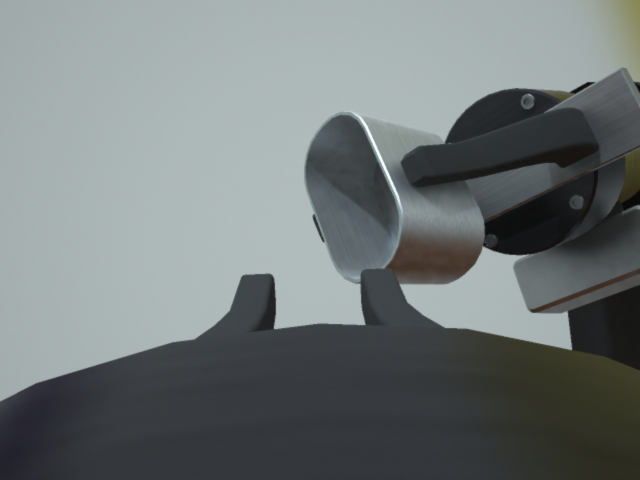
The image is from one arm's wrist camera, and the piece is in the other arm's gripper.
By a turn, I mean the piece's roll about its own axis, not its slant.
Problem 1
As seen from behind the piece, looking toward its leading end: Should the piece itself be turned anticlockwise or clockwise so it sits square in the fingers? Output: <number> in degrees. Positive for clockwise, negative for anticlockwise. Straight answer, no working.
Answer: -11
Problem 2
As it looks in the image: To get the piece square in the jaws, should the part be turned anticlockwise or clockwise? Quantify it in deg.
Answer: 11° clockwise
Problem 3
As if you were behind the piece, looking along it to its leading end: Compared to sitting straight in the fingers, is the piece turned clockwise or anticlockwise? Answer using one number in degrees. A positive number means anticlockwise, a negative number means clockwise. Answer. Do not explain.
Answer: -11
